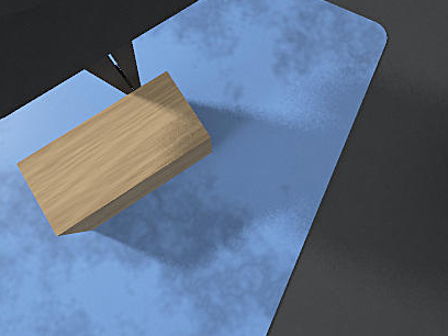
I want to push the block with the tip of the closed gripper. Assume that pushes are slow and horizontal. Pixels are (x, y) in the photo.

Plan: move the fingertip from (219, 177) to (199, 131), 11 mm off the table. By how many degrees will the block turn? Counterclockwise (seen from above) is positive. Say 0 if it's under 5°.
20
